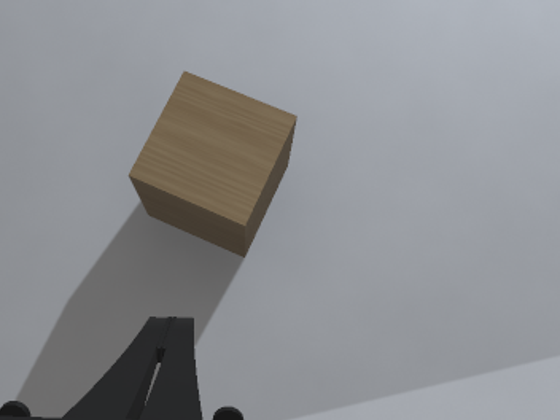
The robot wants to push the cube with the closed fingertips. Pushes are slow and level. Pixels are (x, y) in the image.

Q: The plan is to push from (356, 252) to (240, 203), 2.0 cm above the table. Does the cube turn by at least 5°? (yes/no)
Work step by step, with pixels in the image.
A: In the image, it goes mostly left.
The center of mass is at (216, 170).
The push's line passes below the center of mass.
Pushing left, below the center of mass, turns it clockwise.
Answer: yes
